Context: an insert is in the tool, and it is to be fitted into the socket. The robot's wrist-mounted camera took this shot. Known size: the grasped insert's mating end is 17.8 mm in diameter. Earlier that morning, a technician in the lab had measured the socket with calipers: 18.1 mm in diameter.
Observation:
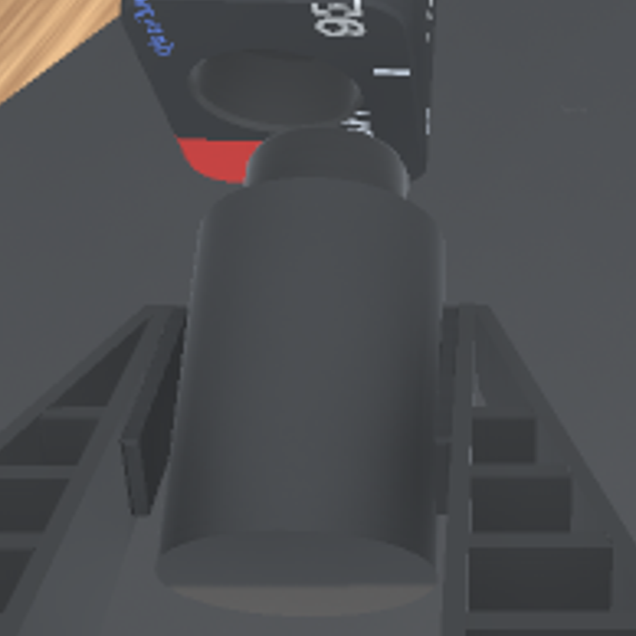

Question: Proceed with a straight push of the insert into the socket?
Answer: Not yet. Swing the insert's rear end 8 deg to the far side, pivoting on its leading end. Shift the insert 6.6 mm left. Then slide it straight in.
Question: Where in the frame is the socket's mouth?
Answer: (275, 93)
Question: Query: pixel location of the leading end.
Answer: (327, 170)
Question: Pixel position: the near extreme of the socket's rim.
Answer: (278, 53)
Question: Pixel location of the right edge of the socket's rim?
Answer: (355, 102)
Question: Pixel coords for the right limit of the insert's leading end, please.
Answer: (403, 177)
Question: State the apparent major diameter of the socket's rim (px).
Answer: 162 px
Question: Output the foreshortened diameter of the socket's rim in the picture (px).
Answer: 76 px
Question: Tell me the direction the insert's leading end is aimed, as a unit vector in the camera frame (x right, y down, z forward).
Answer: [-0.01, -0.85, 0.53]
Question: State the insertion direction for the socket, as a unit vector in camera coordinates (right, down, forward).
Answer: [0.03, -0.91, 0.41]
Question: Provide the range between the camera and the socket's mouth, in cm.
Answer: 15.7 cm
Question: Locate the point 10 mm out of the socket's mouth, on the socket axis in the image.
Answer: (266, 173)
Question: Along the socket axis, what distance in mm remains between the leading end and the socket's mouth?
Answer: 8.6 mm
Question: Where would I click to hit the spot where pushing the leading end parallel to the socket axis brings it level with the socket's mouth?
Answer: (334, 102)
